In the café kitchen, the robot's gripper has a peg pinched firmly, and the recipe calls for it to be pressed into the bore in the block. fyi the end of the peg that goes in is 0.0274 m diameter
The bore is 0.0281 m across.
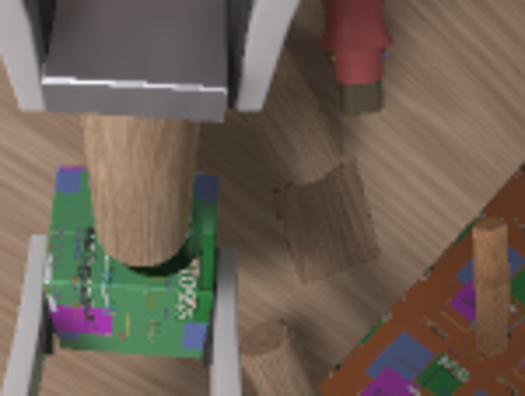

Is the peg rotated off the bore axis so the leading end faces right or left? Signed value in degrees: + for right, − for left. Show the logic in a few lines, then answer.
Leading end at (141, 226)
50 mm back along its center line: (141, 134)
If it were straight, that would be at (141, 132)
The difference has a component of 0.1 px left
At about 4.15 px/mm, that's 0.1 / 4.15 = 0.0 mm
Its rear end leans asin(0.0 / 50) = 0° that way
So: 0
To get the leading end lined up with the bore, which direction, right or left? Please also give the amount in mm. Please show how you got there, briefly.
Leading end at (141, 226), bore at (156, 234)
Gap along the axis ≈ 5.4 mm
Pushed straight in, it lands at (141, 235)
Its miss has a component of 15.1 px left
Scale that way ≈ 3.33 px/mm
Offset = 15.1 / 3.33 = 4.5 mm
So: right, 4.5 mm
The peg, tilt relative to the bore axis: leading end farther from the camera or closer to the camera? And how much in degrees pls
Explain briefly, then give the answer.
If it were straight, the peg would be seen about 27° from end-on
It's seen about 26° from end-on
Its rear end leans 27 - 26 = 1° closer to the camera, so its leading end points farther from the camera
So: farther, 1 degree
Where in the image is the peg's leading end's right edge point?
(181, 227)
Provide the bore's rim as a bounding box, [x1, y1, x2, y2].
[110, 194, 203, 277]
